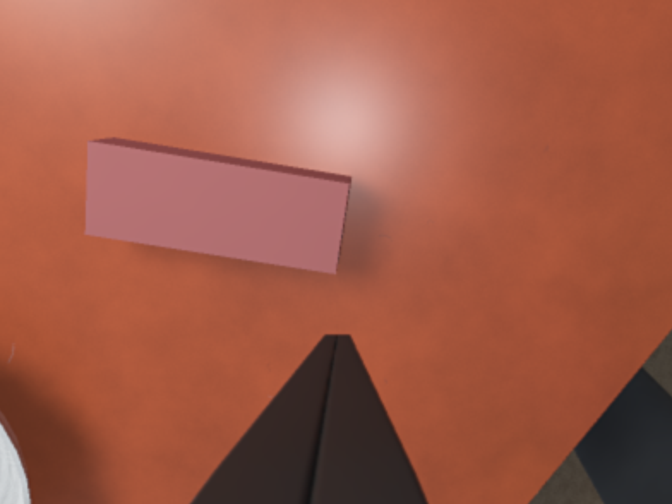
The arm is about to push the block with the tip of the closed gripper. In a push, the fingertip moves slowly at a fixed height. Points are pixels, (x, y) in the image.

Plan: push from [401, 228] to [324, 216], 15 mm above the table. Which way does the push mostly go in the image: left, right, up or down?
left

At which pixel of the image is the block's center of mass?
[222, 204]

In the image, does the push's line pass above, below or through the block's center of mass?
Through it

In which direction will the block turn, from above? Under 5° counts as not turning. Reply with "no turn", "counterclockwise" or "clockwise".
no turn
